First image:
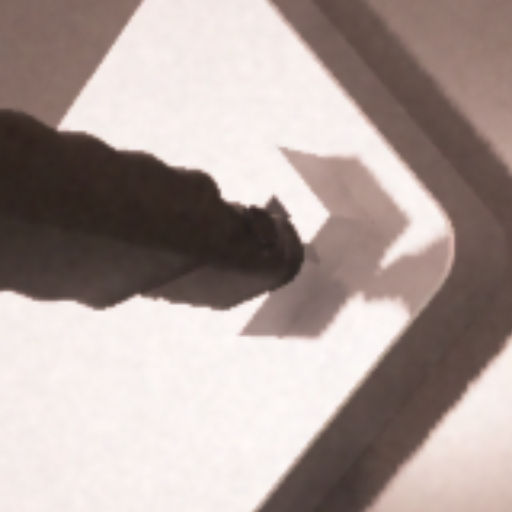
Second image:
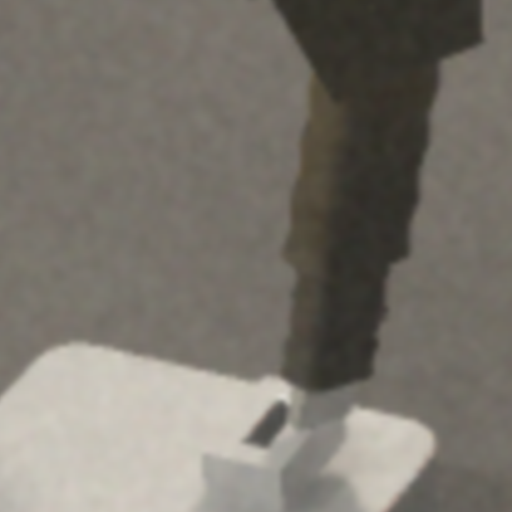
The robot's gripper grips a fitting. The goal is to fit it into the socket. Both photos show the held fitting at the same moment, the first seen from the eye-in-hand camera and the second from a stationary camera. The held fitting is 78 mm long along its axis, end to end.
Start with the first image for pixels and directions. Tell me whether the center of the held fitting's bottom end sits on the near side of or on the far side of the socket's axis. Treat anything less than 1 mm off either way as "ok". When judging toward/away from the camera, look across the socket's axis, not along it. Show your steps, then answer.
The first image: tip at (282, 270), socket at (255, 241)
The second image: tip at (318, 420), socket at (272, 422)
Let g be the gap along the axis, d the offset away from the first image's camera, and s the offset downward in the first image
s ≈ 2.6 mm
In the first image it looks -2.9 mm out along the axis: 0.69 g + 0.72 d - 0.01 s = -2.9
In the second image it looks 5.3 mm across the axis (right is positive): -0.99 d + 0.14 s = 5.3
Solving: g = 1.0 mm, d = -5.0 mm
So: near side
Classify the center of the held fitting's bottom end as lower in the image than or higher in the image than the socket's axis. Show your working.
Tip at (282, 270), socket at (255, 241)
Gap along the axis ≈ 1.1 mm
Pushed straight in, it lands at (290, 271)
Its miss has a component of 26.0 px toward the bottom of the picture
Scale that way ≈ 10.09 px/mm
Offset = 26.0 / 10.09 = 2.6 mm
So: lower
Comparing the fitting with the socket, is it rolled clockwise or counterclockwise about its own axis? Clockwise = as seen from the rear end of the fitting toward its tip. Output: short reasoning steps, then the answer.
Across its tip, its midline runs from (279, 261) to (285, 279)
Matched to the socket, that would run from (276, 263) to (288, 277)
So it's rolled about 23° clockwise
So: clockwise
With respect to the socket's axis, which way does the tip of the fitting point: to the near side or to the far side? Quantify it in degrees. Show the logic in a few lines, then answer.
If it were straight, the fitting would be seen about 43° from end-on
It's seen about 30° from end-on
Its rear end leans 43 - 30 = 13° to the near side, so its tip points to the far side
So: far side, 13 deg
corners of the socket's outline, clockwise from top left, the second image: (278, 397), (303, 403), (266, 447), (241, 441)
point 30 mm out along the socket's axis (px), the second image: (252, 212)
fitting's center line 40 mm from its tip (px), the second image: (368, 121)
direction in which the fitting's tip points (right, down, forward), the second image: [-0.23, 0.84, 0.49]
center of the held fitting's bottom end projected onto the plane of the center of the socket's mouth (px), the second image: (319, 428)
